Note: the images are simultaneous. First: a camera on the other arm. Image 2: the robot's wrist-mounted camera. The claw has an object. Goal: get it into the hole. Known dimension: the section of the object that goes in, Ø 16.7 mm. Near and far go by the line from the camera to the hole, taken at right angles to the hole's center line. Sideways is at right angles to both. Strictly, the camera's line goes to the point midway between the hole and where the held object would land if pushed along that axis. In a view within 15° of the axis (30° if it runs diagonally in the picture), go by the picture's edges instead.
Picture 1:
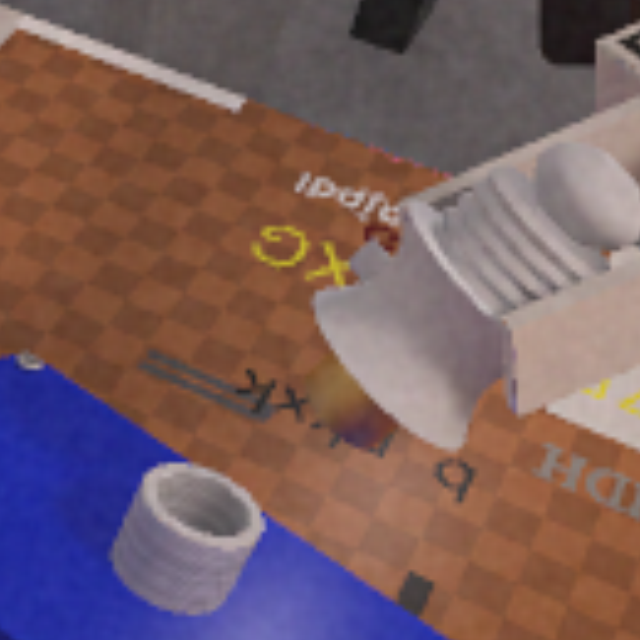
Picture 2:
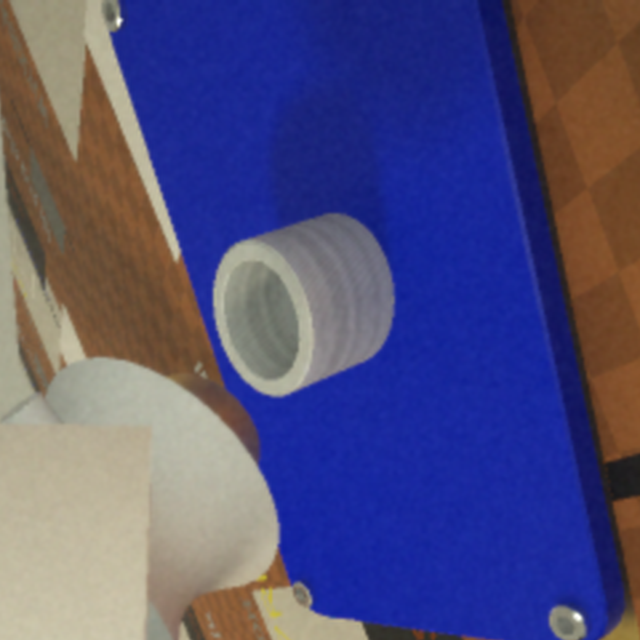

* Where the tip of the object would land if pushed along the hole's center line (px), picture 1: (283, 510)
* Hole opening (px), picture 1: (203, 502)
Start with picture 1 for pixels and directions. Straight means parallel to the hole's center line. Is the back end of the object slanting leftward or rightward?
It slants rightward.
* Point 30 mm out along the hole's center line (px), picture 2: (84, 387)
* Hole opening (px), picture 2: (258, 322)
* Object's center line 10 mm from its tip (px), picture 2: (161, 476)
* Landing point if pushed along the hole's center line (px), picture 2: (331, 374)
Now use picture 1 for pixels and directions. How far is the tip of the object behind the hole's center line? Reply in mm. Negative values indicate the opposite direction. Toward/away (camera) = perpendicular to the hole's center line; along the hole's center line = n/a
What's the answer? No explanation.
9.1
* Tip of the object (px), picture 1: (337, 412)
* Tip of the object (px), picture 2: (206, 428)
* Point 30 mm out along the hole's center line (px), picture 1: (274, 360)
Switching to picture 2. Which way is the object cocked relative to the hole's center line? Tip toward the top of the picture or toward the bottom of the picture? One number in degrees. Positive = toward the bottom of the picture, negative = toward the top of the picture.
-18
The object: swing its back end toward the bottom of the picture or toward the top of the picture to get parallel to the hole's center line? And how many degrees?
Up, 18 degrees
